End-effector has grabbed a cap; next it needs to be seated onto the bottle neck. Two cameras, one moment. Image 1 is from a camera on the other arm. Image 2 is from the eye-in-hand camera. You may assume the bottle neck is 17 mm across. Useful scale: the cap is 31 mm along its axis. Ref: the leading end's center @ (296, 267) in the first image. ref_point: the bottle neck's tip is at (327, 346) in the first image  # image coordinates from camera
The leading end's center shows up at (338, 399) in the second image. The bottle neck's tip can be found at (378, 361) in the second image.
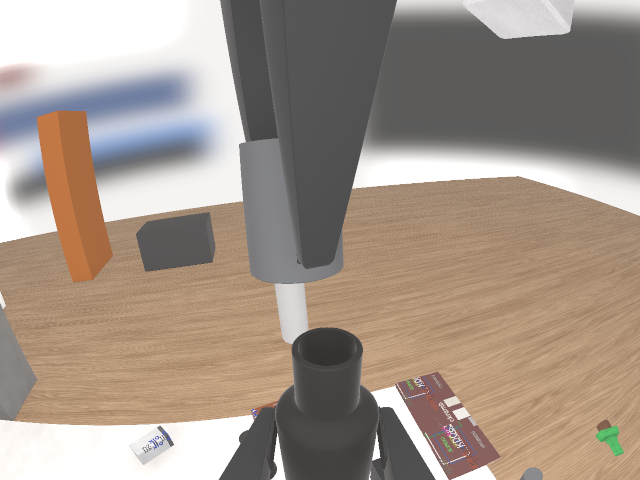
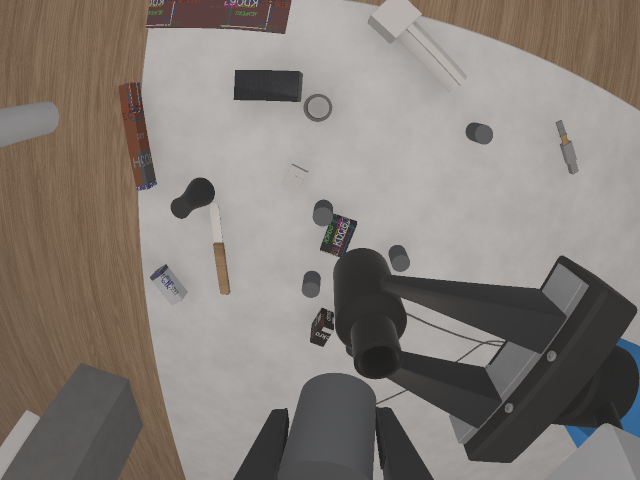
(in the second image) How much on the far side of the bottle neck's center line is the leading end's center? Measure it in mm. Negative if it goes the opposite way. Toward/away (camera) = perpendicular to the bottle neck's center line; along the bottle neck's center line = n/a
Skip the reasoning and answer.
0
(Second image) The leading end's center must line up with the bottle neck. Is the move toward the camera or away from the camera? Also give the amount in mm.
0 mm
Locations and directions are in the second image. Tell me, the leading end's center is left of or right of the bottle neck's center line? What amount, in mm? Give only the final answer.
left, 14 mm
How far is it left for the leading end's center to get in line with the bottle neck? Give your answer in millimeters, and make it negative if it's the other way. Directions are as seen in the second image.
-14
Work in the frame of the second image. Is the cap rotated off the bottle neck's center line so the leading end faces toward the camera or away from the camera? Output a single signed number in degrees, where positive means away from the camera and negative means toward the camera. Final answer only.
1
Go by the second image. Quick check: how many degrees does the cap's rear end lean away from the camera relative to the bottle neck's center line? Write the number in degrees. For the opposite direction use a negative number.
-1
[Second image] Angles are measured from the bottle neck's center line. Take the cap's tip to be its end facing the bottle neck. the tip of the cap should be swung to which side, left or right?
left
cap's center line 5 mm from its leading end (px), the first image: (295, 248)
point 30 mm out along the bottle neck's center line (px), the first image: (327, 225)
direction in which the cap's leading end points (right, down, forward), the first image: [0.05, 0.97, 0.24]
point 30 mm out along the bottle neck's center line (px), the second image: (391, 430)
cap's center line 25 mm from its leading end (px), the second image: (327, 466)
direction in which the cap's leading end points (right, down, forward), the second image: [0.13, -0.35, 0.93]
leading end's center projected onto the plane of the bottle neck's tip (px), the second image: (337, 367)
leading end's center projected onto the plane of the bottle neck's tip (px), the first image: (299, 318)
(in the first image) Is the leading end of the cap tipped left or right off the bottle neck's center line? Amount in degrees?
right, 2°
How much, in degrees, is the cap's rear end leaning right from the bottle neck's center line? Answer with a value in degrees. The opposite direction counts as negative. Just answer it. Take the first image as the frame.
-2
